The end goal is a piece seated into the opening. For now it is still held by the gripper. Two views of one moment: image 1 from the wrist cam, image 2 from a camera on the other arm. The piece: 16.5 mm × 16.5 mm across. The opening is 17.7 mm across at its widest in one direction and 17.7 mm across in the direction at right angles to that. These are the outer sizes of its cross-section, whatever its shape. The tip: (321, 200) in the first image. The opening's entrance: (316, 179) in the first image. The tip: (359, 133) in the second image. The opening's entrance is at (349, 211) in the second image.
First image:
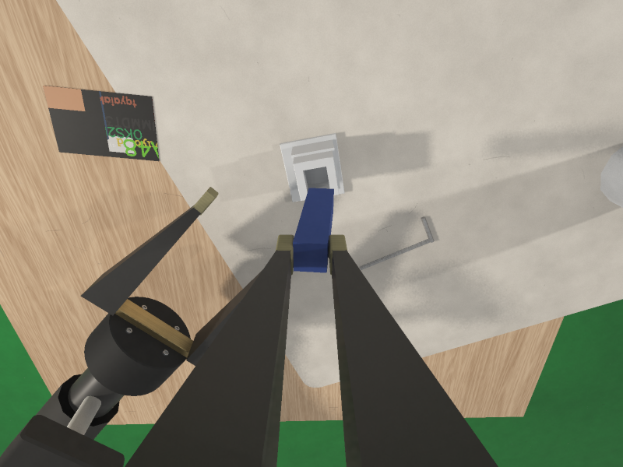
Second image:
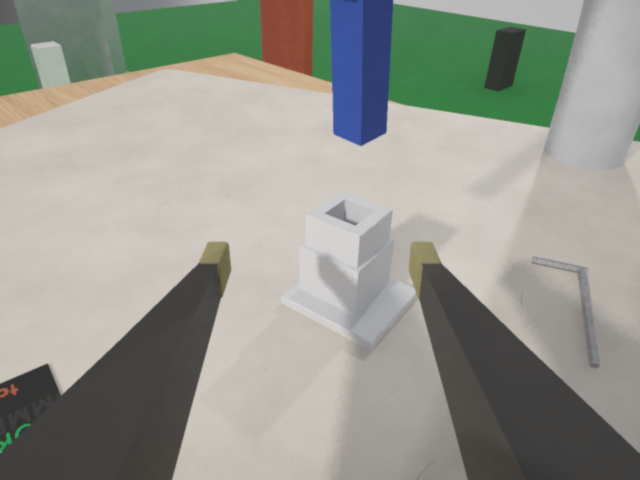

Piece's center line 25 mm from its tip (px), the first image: (318, 216)
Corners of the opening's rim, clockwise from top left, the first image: (302, 170), (326, 166), (329, 188), (307, 192)
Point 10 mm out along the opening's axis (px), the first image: (316, 184)
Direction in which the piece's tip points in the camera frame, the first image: [0.10, -0.48, 0.87]
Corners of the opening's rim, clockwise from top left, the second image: (324, 213), (344, 199), (375, 210), (355, 225)
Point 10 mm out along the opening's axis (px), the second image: (351, 193)
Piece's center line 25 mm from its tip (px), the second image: (360, 77)
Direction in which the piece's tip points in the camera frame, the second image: [0.04, 0.78, 0.63]
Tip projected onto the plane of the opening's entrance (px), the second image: (354, 210)
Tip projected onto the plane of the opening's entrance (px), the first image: (319, 180)
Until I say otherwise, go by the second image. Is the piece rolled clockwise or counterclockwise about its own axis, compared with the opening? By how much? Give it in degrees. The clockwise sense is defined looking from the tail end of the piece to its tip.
10° clockwise
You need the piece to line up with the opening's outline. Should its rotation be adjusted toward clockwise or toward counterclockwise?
It should be adjusted toward counterclockwise.
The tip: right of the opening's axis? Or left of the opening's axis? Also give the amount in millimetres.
2.0 mm right
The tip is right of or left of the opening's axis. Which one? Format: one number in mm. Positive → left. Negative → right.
-2.0
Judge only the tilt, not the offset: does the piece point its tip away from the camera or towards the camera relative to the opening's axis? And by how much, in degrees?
5° away
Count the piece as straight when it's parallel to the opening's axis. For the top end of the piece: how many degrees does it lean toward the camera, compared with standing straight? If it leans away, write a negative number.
+5°
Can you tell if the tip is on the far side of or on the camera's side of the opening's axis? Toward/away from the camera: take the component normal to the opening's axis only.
Far side
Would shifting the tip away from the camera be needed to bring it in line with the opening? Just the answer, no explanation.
No
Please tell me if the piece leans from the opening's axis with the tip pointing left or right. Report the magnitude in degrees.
3° right
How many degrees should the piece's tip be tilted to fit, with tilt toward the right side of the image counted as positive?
-3°
